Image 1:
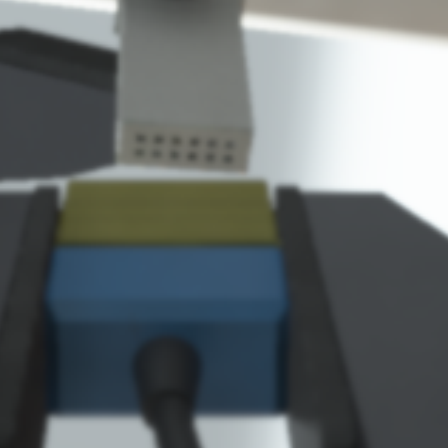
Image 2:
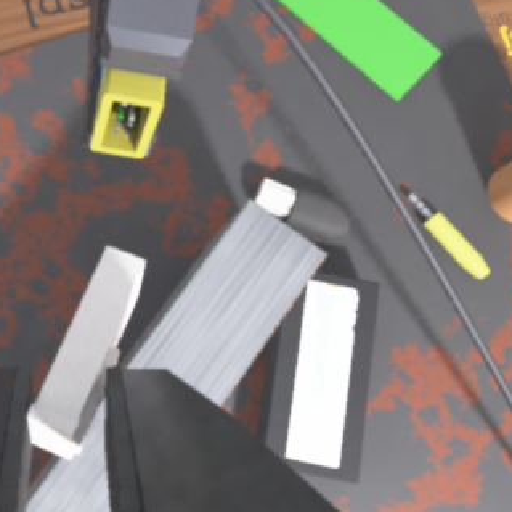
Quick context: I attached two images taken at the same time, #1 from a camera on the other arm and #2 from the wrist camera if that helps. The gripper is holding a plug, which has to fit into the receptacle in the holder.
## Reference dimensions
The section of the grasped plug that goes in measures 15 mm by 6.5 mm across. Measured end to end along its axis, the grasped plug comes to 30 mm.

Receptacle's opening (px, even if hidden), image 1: (167, 229)
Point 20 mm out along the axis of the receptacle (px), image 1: (167, 148)
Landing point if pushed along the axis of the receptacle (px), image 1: (188, 256)
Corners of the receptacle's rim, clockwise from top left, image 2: (112, 100), (152, 107), (136, 152), (100, 146)
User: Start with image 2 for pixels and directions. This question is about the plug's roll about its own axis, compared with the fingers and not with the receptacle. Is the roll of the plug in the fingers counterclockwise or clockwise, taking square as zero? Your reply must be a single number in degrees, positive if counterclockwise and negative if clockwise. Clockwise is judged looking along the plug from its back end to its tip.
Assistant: -1
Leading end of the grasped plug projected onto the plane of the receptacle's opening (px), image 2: (138, 136)
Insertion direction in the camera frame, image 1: [0.00, 0.24, -0.97]
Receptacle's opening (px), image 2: (124, 127)
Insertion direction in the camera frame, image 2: [0.13, -0.89, 0.43]
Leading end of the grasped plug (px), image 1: (184, 148)
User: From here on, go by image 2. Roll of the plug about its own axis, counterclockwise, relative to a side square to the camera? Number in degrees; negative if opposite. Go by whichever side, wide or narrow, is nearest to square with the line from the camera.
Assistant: 6
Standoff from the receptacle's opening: 27 mm
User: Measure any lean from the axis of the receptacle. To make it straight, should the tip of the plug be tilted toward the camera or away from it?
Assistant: The tip should be tilted 3° toward the camera.
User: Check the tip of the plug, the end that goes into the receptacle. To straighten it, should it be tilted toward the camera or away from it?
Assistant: Toward the camera
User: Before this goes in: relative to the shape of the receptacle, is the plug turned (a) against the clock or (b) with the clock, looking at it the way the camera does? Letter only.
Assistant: a
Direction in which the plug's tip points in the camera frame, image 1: [0.01, 0.49, -0.87]
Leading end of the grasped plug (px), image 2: (122, 271)
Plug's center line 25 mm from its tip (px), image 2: (63, 408)
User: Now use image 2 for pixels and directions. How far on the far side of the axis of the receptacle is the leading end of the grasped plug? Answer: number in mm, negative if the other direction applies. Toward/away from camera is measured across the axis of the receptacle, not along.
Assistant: 2
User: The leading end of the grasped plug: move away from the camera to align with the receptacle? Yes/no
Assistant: No
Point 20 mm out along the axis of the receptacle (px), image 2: (112, 228)
